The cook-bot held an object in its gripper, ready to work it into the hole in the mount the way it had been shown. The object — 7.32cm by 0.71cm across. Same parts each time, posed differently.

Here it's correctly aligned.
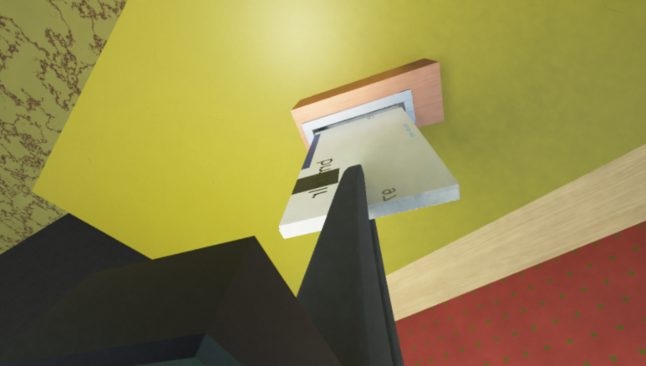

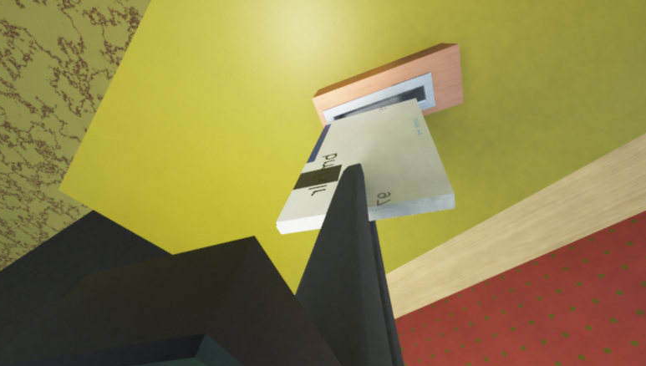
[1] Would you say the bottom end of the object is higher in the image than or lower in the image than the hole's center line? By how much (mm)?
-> 1.7 mm lower

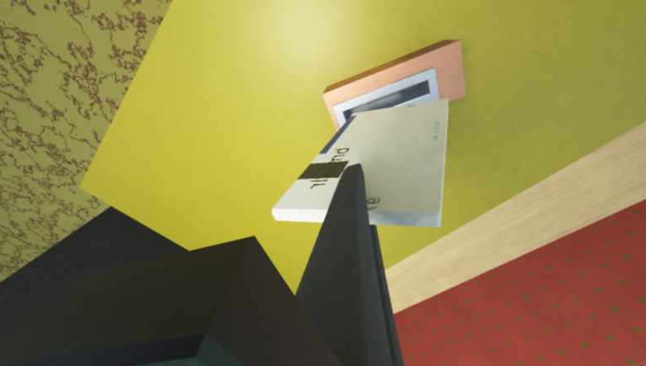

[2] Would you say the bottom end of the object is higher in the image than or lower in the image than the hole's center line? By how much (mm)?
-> 1.6 mm higher

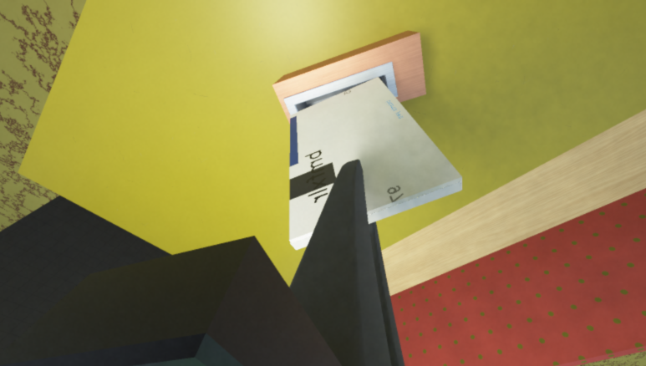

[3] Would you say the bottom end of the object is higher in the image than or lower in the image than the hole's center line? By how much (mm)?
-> 2.0 mm higher

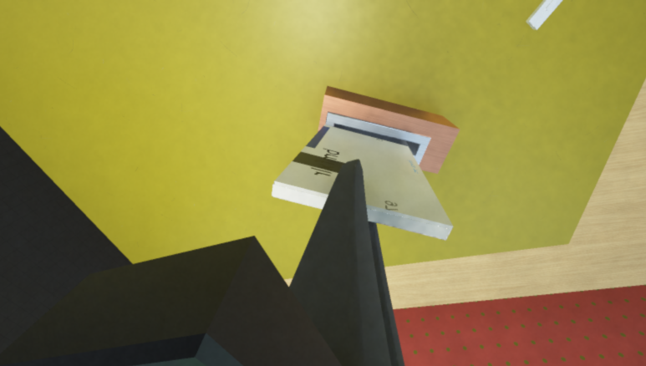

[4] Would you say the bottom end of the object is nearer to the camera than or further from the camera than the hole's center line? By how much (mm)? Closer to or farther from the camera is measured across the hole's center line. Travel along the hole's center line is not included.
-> 5.9 mm nearer
